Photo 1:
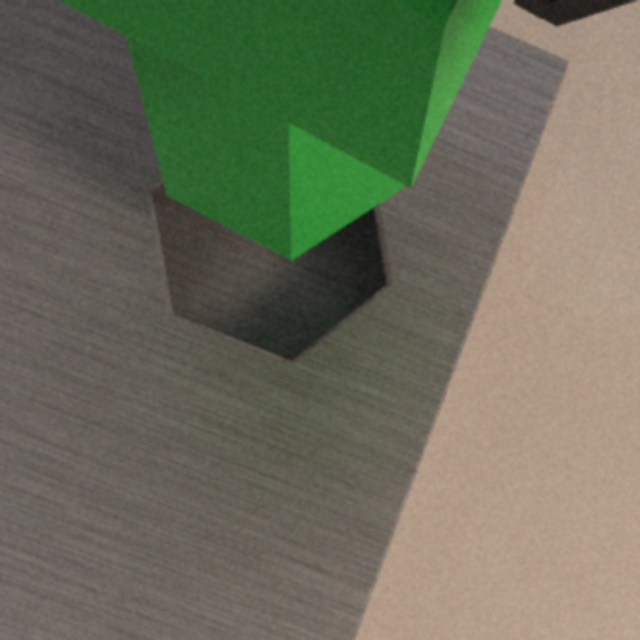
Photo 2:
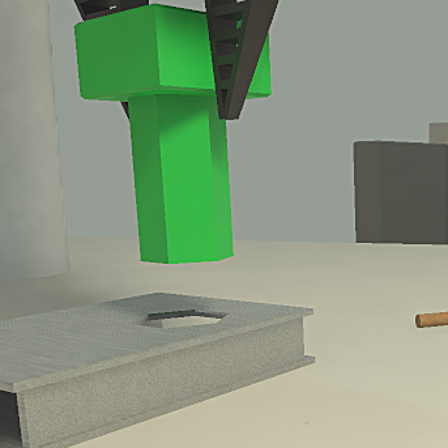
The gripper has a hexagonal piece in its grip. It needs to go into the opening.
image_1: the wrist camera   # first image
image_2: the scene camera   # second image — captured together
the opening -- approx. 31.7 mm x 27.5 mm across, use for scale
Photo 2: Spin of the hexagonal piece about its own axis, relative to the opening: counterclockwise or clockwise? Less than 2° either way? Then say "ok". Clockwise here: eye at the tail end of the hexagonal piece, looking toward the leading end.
Clockwise
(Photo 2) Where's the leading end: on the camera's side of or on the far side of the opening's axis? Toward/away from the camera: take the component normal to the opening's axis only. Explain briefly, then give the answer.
Photo 2: leading end at [188, 258], opening at [180, 318]
Photo 1: leading end at [280, 123], opening at [270, 234]
Let g be the gap along the axis, d the offset away from photo 2's camera, and s the offset to the right in photo 2
s ≈ 3.9 mm
In photo 2 it looks 19.6 mm out along the axis: 0.98 g + 0.18 d = 19.6
In photo 1 it looks 11.4 mm out along the axis: 0.35 g + 0.85 d + 0.39 s = 11.4
Solving: g = 19.3 mm, d = 3.7 mm
=> Far side
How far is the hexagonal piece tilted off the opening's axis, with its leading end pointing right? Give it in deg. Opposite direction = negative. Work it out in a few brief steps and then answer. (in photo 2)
Leading end at [188, 258]
50 mm back along its center line: [177, 102]
If it were straight, that would be at [176, 102]
The difference has a component of 0.5 px right
At about 3.23 px/mm, that's 0.5 / 3.23 = 0.2 mm
Its tail end leans asin(0.2 / 50) = 0° that way
=> 0
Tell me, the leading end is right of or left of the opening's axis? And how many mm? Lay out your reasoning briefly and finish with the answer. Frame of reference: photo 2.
Leading end at [188, 258], opening at [180, 318]
Gap along the axis ≈ 19.2 mm
Pushed straight in, it lands at [192, 315]
Its miss has a component of 12.0 px right
Scale that way ≈ 3.09 px/mm
Offset = 12.0 / 3.09 = 3.9 mm
=> Right, 3.9 mm
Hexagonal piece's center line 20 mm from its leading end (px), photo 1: [277, 24]
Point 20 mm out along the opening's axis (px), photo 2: [175, 258]
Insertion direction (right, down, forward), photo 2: [0.02, 0.98, 0.20]
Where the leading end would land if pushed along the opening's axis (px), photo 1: [283, 193]
